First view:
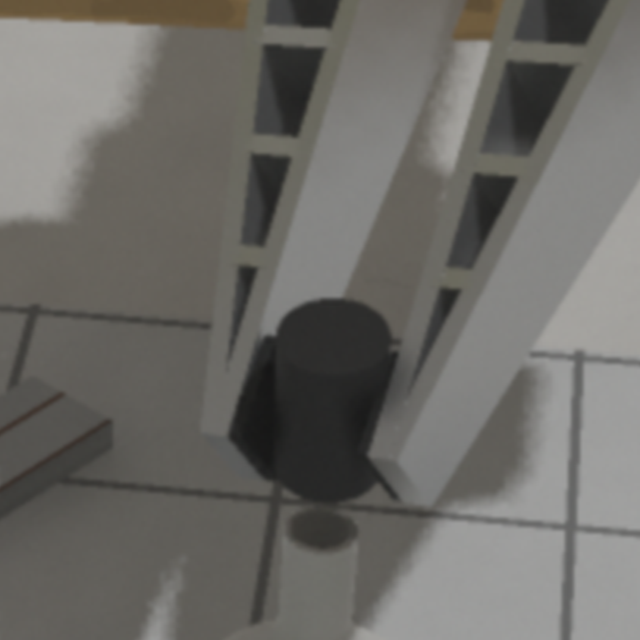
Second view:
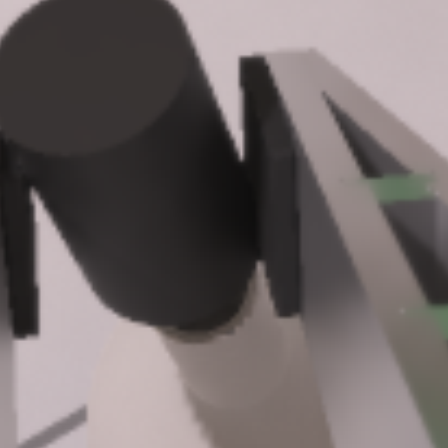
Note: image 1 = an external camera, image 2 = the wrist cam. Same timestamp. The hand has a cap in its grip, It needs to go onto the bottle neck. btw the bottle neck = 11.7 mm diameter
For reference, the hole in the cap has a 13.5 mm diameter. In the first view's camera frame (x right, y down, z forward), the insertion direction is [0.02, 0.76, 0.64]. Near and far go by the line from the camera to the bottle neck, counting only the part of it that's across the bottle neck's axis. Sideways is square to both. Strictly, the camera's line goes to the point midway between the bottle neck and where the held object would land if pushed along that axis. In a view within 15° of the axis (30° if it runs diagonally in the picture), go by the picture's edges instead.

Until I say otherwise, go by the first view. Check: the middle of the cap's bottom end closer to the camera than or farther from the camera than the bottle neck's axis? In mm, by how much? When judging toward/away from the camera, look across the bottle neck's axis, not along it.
Farther, 0.8 mm
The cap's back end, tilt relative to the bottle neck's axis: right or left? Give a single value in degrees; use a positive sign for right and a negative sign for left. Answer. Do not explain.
-1
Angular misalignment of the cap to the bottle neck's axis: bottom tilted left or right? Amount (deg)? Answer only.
Right, 1 degree
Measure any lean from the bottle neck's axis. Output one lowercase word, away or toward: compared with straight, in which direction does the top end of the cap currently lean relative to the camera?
toward
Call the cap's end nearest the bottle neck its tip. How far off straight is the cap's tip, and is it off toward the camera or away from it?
7°, away from the camera
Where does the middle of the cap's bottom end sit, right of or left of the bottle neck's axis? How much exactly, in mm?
Right, 0.4 mm
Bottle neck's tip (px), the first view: (321, 529)
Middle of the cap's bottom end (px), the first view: (328, 465)
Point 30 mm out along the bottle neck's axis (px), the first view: (331, 373)
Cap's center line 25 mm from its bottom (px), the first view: (333, 345)
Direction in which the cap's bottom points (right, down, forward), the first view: [0.05, 0.68, 0.73]
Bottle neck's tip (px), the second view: (198, 284)
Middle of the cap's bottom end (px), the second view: (173, 241)
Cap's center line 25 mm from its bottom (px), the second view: (92, 78)
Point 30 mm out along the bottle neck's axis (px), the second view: (126, 140)
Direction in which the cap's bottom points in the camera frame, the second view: [0.33, 0.68, 0.66]
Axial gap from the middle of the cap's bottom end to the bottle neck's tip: 12.1 mm
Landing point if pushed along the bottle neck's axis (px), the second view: (199, 293)
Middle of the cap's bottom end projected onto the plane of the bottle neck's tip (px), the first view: (323, 526)
